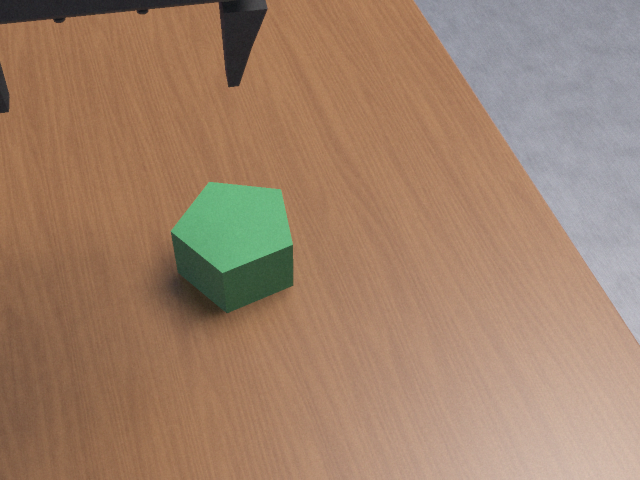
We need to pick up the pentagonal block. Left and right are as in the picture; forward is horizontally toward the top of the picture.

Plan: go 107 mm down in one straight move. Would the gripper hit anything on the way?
Yes
